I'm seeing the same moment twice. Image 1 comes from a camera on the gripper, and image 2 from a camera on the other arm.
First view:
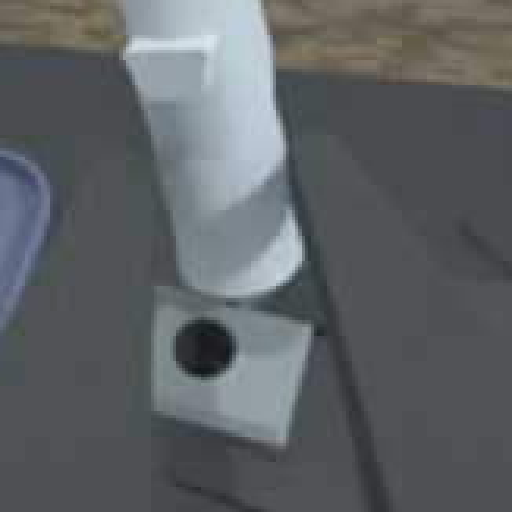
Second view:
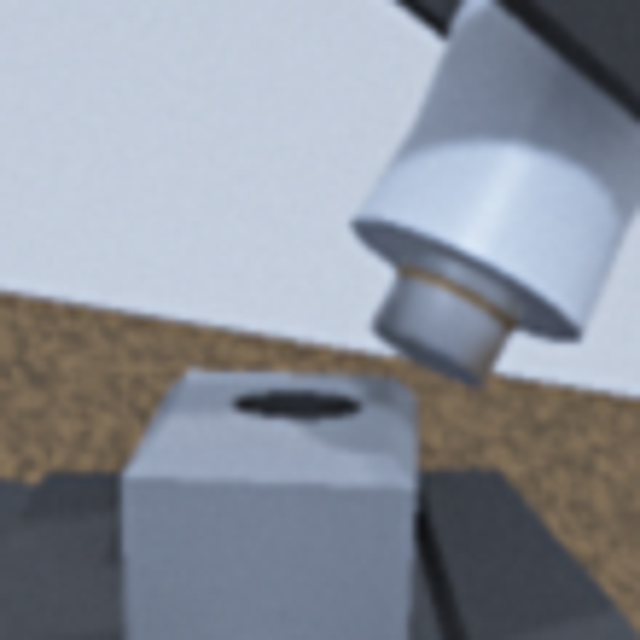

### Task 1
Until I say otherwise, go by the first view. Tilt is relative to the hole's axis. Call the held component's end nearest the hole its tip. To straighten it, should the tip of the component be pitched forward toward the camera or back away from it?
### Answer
The tip should be pitched back away from the camera.

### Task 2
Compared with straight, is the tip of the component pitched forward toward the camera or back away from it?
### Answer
The tip is pitched forward toward the camera.

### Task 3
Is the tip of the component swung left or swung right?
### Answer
It's swung right.

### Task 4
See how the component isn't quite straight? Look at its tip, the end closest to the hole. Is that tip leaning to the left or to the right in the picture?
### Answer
Right

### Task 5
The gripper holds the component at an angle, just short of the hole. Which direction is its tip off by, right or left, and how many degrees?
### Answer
Right, 16 degrees

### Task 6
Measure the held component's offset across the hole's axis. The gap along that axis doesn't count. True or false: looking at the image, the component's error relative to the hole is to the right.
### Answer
True

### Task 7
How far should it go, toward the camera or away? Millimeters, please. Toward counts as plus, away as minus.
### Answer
+8.7 mm

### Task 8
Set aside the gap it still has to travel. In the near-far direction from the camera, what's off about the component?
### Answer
It's too far from the camera.

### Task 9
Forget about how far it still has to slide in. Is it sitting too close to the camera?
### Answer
No
